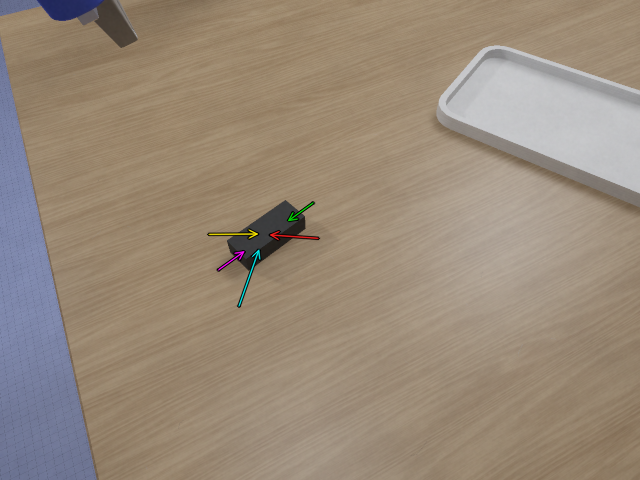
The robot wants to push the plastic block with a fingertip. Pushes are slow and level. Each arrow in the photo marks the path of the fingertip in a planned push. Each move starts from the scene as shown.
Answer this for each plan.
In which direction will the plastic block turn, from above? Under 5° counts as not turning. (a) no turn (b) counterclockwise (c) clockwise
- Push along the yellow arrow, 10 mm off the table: b
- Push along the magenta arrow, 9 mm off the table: a
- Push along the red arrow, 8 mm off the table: b
